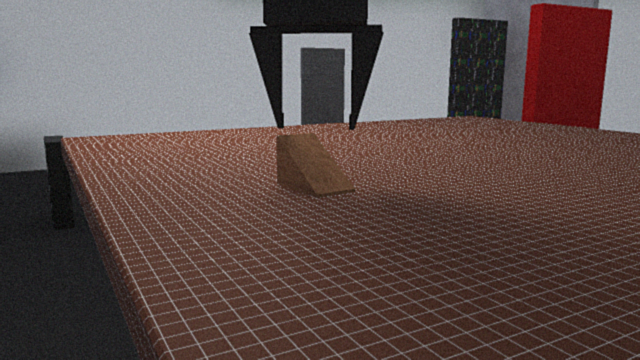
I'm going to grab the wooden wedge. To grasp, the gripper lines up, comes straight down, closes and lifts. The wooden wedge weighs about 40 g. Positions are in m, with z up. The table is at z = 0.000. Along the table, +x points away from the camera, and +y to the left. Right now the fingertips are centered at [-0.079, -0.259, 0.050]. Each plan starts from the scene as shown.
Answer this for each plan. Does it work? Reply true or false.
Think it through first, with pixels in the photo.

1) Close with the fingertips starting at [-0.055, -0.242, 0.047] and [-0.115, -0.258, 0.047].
Open fingertips: [298, 129] and [314, 137]
Their height above the table: 0.047 m
Way in: clear.
Between the pads: nothing. They close 0.002 m short of it.
Answer: false

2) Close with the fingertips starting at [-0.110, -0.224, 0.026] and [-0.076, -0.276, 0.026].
Open fingertips: [276, 160] and [333, 154]
Their height above the table: 0.026 m
Way in: clear.
The fingers overlap it by 0.009 m from their tips.
Width at the pads: 0.039 m
Once gripped, the pads press on it head-on.
Weight: about 40 g
Center of mass: [308, 169], 0.002 m horizontally from the middle of where it's gripped
The pads can hold that.
Answer: true

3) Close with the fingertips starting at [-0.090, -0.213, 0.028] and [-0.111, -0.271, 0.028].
Open fingertips: [265, 154] and [329, 158]
Their height above the table: 0.028 m
Way in: clear.
The fingers overlap it by 0.014 m from their tips.
They meet a corner or a slope.
That's too steep for friction to hold.
Answer: false
